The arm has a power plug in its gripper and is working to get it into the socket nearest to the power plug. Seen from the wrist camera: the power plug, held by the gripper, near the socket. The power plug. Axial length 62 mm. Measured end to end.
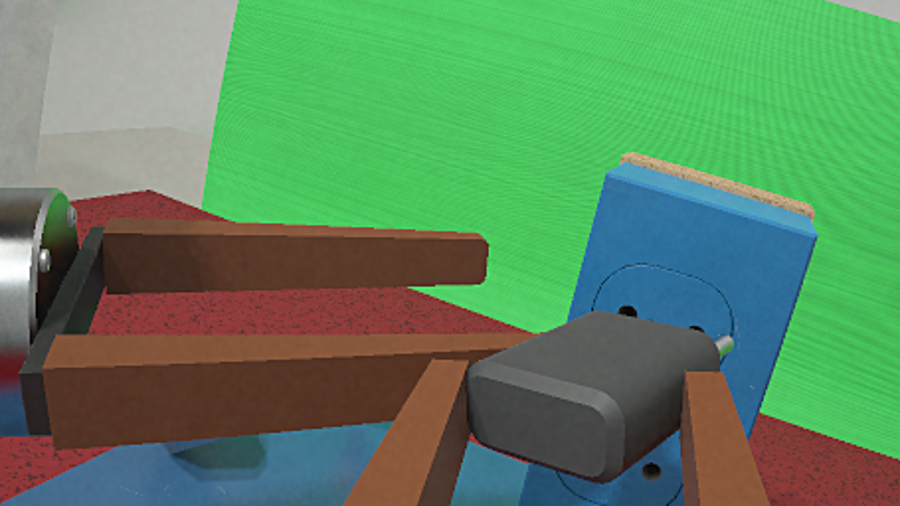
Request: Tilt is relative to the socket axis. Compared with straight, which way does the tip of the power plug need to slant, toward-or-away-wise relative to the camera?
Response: Away from the camera
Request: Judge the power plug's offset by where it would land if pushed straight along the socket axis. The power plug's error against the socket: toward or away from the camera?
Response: Toward
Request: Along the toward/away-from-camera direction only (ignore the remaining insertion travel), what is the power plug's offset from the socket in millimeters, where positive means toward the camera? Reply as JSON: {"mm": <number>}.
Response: {"mm": 9.2}
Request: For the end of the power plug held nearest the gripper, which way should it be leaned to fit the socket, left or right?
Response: right
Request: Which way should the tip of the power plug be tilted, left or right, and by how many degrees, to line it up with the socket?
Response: Left, 19.9 degrees
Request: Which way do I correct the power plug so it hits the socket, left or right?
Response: left
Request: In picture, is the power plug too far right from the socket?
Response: Yes
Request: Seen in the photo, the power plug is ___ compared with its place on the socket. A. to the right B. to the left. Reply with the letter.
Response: A
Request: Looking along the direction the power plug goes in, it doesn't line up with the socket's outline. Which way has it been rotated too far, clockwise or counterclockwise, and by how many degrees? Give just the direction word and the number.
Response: counterclockwise 12.2
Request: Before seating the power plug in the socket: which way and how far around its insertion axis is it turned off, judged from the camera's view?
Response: counterclockwise 12.2°
